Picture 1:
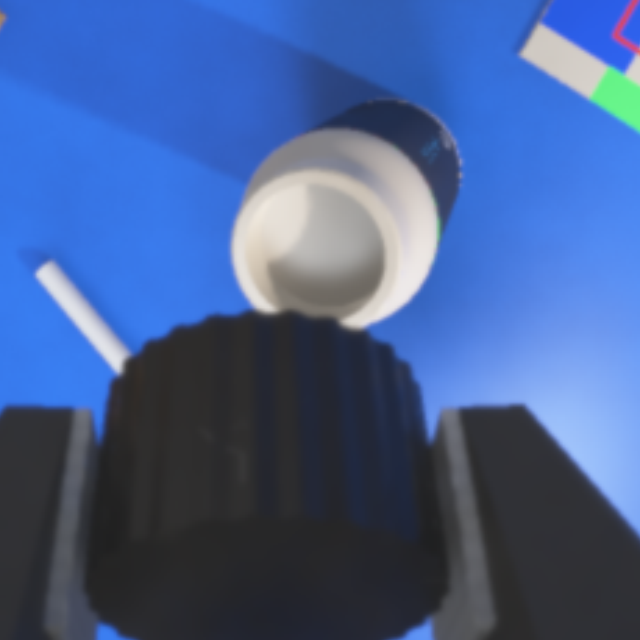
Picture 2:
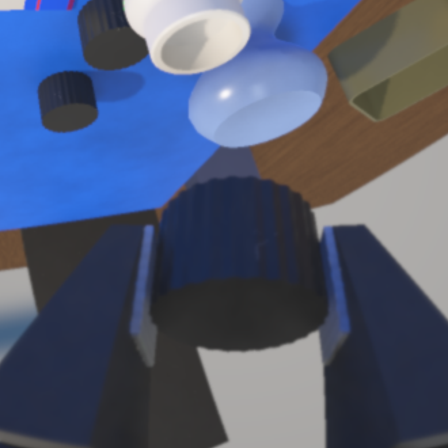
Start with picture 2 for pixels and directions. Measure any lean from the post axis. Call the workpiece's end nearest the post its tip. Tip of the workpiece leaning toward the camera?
No
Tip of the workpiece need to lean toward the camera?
Yes
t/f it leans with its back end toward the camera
true
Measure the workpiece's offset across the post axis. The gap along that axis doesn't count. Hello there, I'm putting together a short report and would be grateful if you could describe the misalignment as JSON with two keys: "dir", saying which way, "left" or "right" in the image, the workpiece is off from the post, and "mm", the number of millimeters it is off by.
{"dir": "left", "mm": 6.3}
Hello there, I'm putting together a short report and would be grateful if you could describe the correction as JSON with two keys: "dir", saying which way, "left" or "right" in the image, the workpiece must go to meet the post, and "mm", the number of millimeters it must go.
{"dir": "right", "mm": 6.3}
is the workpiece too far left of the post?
yes
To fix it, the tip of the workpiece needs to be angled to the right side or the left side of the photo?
It needs to be angled to the left side.
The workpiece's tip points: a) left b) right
b
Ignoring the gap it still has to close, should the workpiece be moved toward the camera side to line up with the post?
No
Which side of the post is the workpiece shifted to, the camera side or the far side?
The camera side, 4.9 mm.
